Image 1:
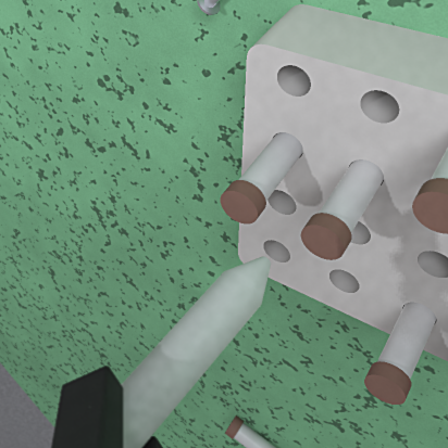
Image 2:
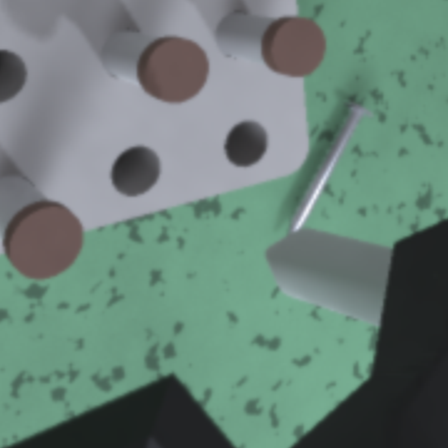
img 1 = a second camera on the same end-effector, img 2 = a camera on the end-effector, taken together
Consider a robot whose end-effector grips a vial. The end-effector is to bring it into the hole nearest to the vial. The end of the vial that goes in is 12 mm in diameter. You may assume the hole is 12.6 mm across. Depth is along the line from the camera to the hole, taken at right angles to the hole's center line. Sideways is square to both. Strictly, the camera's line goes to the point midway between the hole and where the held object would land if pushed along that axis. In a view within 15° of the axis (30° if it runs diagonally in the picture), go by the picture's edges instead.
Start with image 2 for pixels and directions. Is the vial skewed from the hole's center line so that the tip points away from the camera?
No
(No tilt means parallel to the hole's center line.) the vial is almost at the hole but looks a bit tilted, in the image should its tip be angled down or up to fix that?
its tip should be angled up.
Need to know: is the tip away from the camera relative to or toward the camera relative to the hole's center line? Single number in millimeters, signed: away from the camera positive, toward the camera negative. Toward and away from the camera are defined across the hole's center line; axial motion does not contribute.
1.5
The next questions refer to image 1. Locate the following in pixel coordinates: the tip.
(266, 260)
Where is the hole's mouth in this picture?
(379, 106)
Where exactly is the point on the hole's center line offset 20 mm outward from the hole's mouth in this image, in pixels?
(356, 140)
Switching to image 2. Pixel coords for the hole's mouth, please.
(136, 171)
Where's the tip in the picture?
(271, 253)
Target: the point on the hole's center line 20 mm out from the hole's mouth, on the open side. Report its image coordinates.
(162, 187)
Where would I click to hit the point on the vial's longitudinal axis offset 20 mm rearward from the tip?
(331, 270)
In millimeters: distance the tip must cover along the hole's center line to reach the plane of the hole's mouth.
77.8 mm
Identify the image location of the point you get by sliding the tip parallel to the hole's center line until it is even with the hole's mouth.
(141, 173)
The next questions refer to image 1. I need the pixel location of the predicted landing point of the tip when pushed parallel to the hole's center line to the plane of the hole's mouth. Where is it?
(376, 103)
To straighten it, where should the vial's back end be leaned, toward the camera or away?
It should be leaned toward the camera.
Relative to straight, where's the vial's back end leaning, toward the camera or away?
It's leaning away from the camera.
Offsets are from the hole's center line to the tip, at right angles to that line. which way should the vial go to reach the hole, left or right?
right
